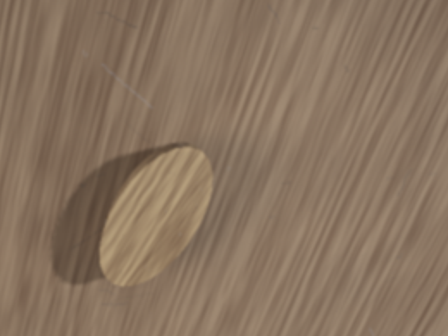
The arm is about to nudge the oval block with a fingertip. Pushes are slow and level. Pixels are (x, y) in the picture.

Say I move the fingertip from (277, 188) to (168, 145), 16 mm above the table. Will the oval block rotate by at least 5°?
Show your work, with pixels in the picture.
In the picture, it goes mostly left.
The center of mass is at (153, 213).
The push's line passes above the center of mass.
Pushing left, above the center of mass, turns it counterclockwise.
Answer: Yes
